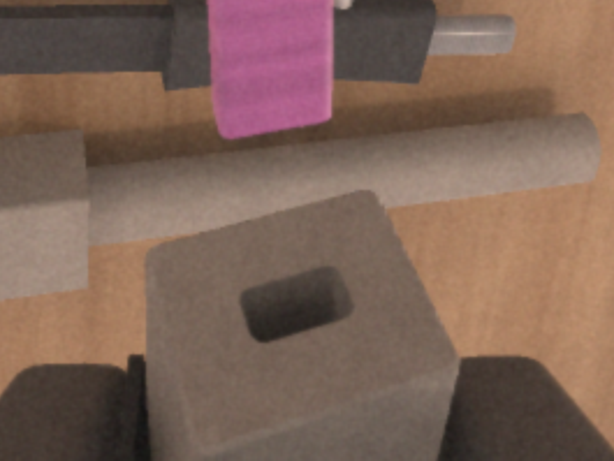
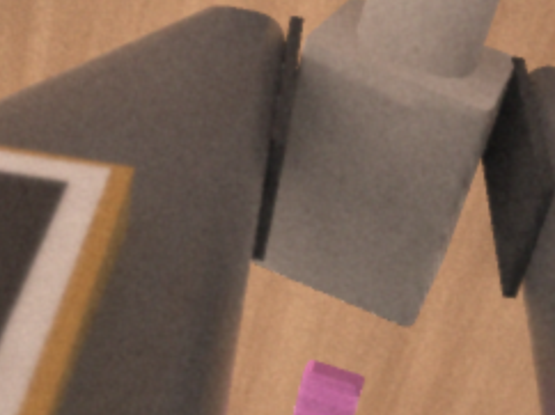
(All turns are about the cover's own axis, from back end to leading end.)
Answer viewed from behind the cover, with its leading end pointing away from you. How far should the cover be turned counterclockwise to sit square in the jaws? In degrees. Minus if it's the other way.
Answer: 18.6
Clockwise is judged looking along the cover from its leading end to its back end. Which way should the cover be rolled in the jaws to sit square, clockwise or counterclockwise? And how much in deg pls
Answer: 18.6° clockwise
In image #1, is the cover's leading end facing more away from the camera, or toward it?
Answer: Toward
